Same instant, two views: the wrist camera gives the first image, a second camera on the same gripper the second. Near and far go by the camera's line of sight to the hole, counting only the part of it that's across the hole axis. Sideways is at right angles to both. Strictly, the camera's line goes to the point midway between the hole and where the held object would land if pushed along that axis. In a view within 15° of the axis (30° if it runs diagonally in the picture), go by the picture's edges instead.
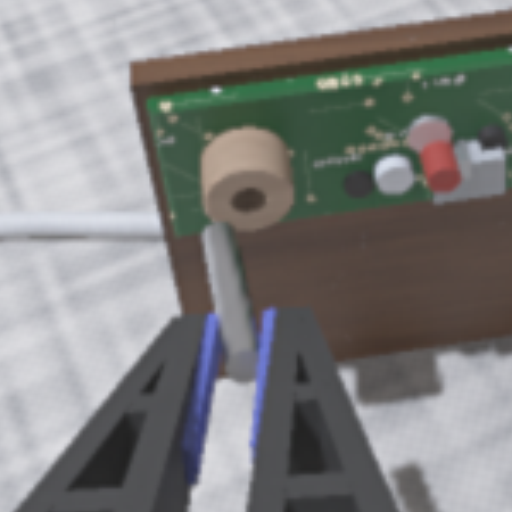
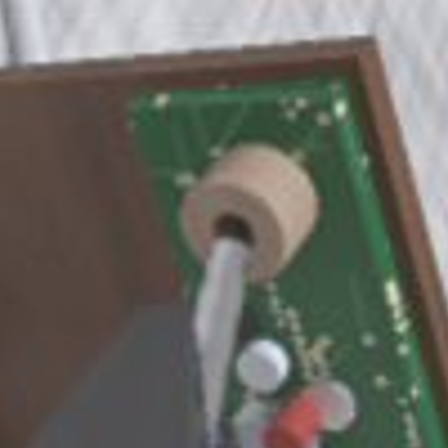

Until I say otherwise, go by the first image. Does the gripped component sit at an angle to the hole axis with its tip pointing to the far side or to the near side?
far side

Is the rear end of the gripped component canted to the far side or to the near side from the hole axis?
near side

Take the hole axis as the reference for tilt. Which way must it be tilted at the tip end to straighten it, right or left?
right

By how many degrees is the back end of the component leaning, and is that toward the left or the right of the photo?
4.0°, toward the right.

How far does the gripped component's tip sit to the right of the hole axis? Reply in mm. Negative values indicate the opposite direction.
-4.5

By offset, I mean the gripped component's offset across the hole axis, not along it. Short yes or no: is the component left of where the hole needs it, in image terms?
Yes

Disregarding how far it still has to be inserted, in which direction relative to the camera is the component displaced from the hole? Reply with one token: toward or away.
toward
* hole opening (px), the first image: (249, 200)
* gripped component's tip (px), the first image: (220, 236)
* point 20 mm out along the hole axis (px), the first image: (259, 309)
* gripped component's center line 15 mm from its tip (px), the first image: (232, 297)
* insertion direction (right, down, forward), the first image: [-0.12, -0.59, 0.80]
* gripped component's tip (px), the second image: (229, 258)
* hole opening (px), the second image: (233, 233)
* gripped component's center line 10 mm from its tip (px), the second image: (215, 317)
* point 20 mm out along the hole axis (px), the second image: (151, 335)
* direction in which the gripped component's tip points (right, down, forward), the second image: [0.09, -0.40, 0.91]
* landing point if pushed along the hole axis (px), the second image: (275, 199)
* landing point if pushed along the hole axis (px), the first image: (215, 173)
